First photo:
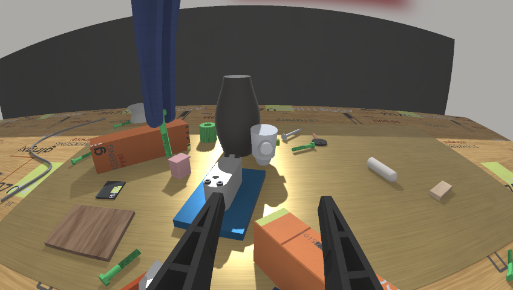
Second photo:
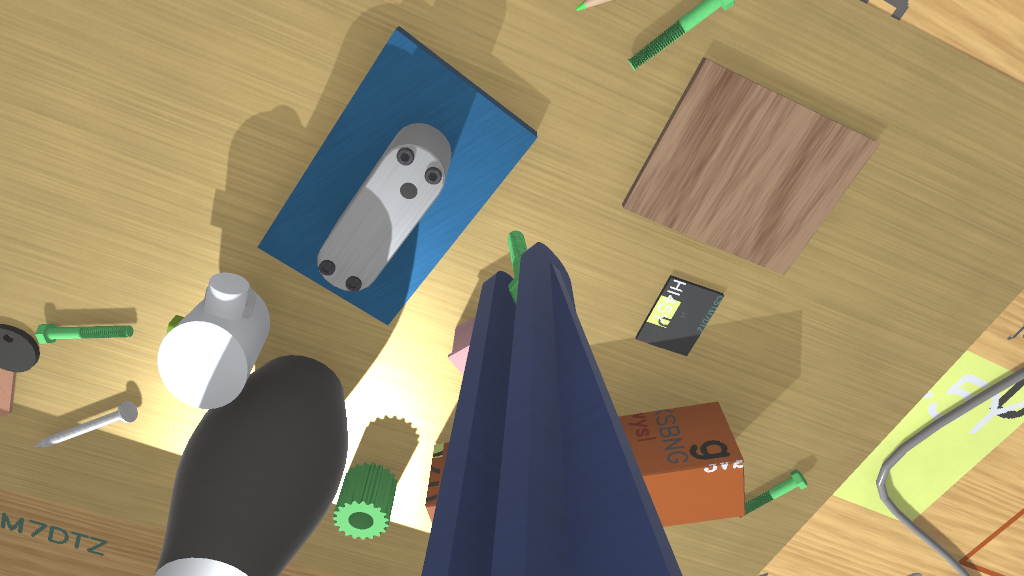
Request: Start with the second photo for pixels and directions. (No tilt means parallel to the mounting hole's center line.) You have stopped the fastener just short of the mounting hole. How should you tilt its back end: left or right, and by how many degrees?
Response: Left, 3°
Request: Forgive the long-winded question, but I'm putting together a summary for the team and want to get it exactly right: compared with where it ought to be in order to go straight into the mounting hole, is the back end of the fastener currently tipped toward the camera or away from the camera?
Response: Toward
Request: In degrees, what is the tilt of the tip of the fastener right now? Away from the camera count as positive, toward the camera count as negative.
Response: +5°
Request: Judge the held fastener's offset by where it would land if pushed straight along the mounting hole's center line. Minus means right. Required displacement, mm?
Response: 34.3 mm
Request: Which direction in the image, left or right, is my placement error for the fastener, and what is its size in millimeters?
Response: Right, 34.3 mm
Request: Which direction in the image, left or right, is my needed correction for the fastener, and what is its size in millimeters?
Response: Left, 34.3 mm
